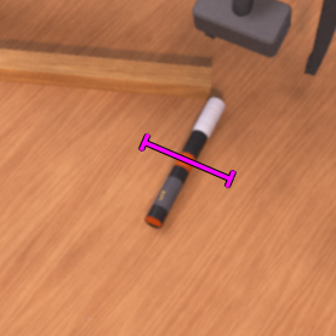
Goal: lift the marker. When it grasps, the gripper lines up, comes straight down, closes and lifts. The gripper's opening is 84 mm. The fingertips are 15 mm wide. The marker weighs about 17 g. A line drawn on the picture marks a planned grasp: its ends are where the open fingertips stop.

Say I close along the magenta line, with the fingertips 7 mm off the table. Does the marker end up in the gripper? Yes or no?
Yes
